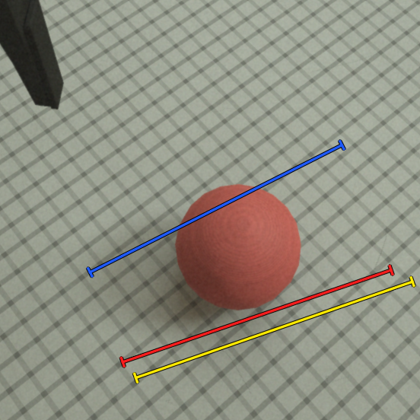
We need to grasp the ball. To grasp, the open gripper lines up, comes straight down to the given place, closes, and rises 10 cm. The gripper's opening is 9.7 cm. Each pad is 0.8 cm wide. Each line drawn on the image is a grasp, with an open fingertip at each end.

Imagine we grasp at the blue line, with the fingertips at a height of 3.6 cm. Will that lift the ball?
No
